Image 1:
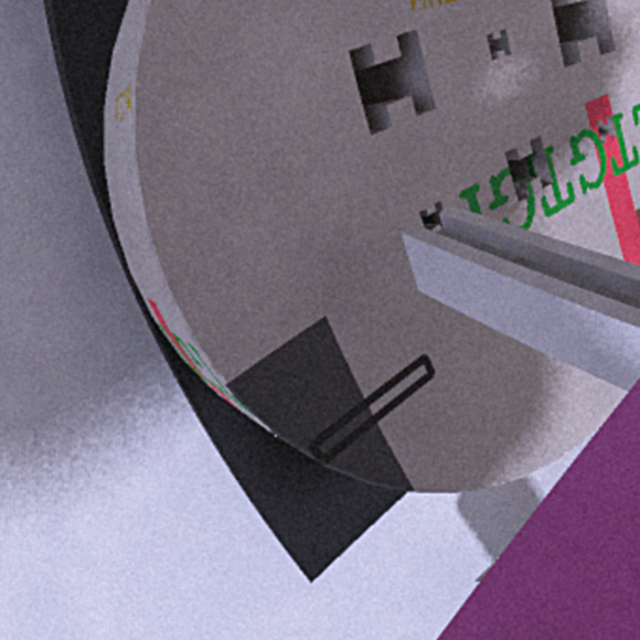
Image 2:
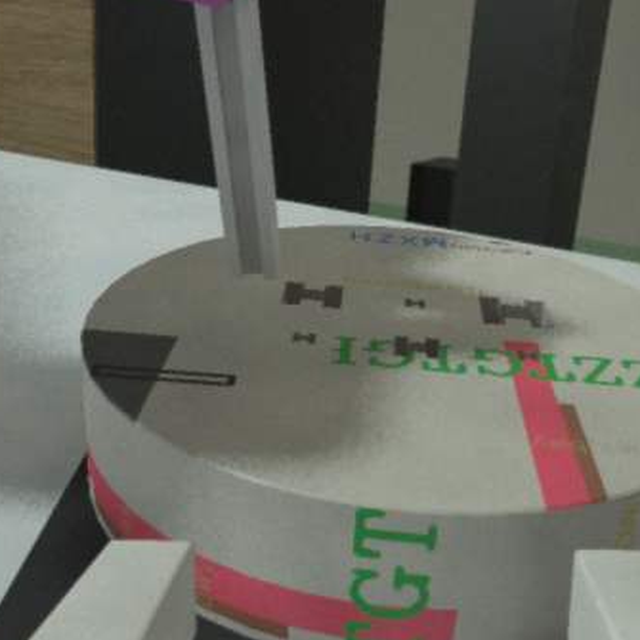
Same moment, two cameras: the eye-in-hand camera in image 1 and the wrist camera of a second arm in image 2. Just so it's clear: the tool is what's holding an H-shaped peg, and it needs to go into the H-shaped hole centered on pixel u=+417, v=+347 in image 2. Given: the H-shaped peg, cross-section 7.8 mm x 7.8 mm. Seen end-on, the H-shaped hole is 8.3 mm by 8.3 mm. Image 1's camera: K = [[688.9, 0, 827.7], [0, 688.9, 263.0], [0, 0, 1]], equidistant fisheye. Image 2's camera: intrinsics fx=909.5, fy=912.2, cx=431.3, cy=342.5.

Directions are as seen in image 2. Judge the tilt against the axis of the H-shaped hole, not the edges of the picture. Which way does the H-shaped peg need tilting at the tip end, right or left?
Left
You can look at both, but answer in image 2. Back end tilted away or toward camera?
toward
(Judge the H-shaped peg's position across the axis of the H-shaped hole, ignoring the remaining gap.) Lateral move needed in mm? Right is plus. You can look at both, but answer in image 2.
29.1 mm
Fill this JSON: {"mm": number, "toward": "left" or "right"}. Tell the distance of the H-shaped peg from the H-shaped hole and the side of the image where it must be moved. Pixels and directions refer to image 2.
{"mm": 29.1, "toward": "right"}
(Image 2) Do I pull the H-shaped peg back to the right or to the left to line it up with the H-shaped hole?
right
